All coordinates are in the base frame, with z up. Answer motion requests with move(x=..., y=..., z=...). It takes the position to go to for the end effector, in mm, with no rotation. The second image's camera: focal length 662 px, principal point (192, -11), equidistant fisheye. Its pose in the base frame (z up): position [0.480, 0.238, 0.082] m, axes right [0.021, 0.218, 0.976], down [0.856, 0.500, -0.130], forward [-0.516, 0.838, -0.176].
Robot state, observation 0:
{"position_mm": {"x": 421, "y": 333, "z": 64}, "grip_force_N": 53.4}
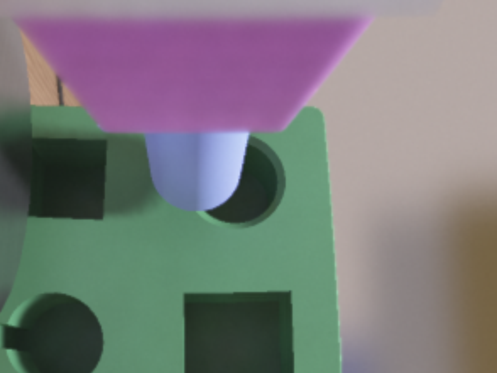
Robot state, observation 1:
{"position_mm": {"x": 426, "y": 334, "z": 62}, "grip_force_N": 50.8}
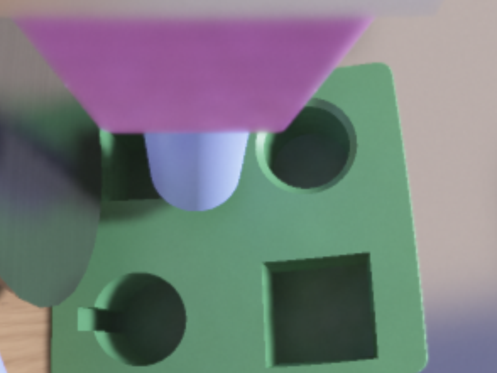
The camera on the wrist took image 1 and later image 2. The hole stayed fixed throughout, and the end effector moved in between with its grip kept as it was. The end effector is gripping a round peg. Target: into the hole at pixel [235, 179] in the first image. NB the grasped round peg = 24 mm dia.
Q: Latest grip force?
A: 50.8 N
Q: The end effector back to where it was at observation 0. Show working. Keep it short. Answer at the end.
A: Now at {"x": 426, "y": 334, "z": 62}
Move by {"x": -5, "y": -1, "z": 2}
x: 426 - 5 = 421
y: 334 - 1 = 333
z: 62 + 2 = 64
So: move(x=421, y=333, z=64)
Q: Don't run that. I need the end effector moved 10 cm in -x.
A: move(x=326, y=334, z=62)
